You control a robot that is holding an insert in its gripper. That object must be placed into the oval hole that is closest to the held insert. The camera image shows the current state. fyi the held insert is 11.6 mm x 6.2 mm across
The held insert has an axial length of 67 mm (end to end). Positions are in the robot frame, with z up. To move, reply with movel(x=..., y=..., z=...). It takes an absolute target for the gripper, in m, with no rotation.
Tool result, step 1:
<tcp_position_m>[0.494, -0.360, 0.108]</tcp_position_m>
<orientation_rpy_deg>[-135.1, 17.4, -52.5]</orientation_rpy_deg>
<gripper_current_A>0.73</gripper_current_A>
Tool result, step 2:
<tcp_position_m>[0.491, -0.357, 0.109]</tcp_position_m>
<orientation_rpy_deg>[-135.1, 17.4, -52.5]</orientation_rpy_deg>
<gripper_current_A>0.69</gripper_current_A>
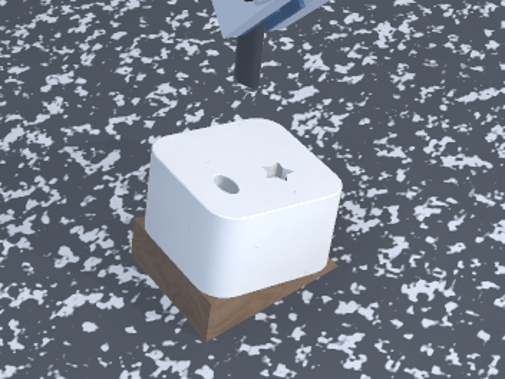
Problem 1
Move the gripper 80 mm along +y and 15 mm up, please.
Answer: movel(x=0.491, y=-0.277, z=0.124)

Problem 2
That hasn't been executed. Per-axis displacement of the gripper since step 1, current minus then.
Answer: [-0.003, 0.003, 0.001]

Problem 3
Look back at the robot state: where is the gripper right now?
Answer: [0.491, -0.357, 0.109]
